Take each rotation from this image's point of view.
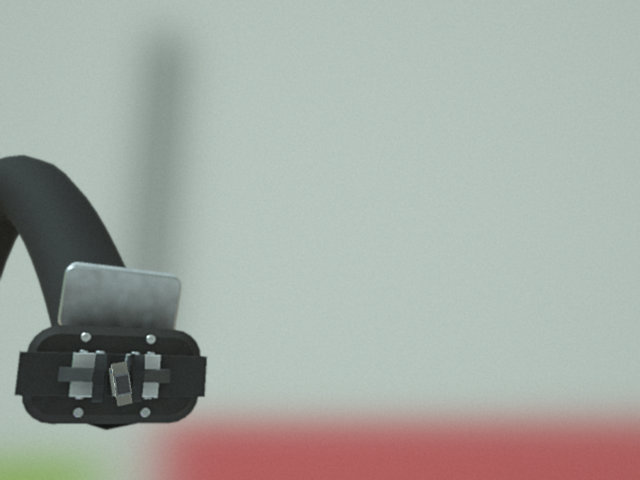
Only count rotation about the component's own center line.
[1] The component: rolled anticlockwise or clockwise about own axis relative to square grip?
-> Anticlockwise
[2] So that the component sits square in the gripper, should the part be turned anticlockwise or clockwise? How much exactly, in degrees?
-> Clockwise, 13°
